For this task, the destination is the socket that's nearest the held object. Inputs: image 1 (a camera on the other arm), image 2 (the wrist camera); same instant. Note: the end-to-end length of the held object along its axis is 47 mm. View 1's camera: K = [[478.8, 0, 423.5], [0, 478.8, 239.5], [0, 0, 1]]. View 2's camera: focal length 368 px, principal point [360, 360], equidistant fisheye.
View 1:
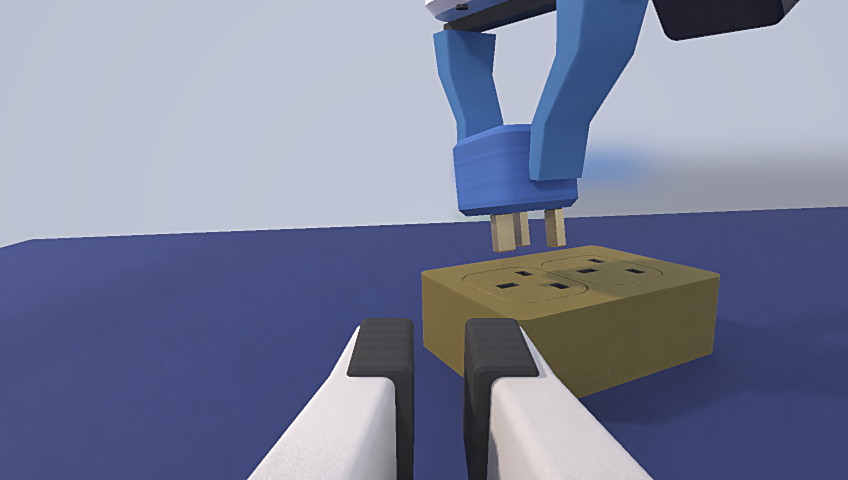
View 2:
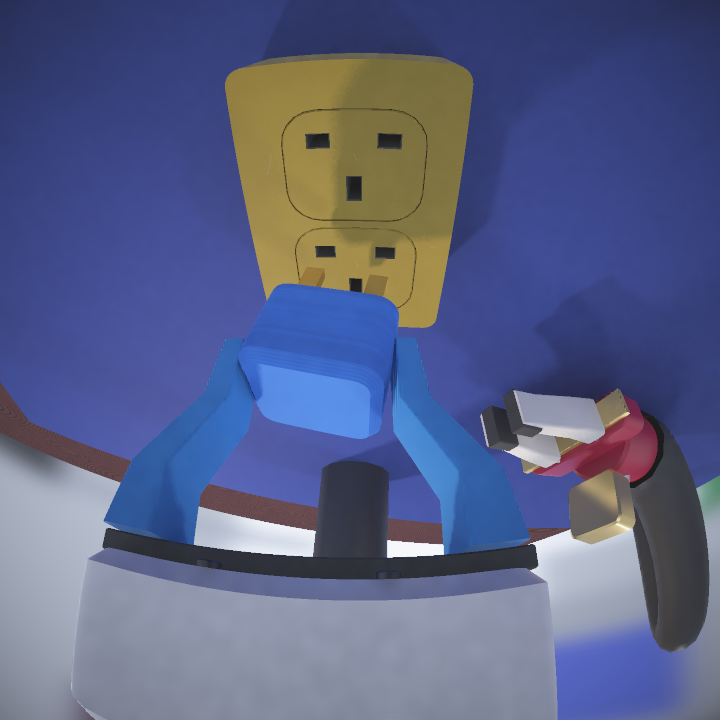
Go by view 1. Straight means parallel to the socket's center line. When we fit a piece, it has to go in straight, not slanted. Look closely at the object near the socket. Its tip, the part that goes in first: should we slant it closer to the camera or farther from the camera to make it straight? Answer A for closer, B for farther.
B

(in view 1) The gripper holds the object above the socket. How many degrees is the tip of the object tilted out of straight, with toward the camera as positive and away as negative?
+7°

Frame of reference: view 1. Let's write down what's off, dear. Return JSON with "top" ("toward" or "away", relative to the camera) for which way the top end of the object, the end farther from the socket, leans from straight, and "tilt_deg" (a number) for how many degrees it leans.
{"top": "away", "tilt_deg": 7}

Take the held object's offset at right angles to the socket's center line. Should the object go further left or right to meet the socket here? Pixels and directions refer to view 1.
right

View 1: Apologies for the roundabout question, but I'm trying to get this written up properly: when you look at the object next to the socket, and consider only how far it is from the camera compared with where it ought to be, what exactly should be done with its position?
Move it closer to the camera

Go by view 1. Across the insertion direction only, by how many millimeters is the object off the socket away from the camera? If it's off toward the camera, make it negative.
+1 mm

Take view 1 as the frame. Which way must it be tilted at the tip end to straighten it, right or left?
left

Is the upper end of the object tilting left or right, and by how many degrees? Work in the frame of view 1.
Left, 6 degrees
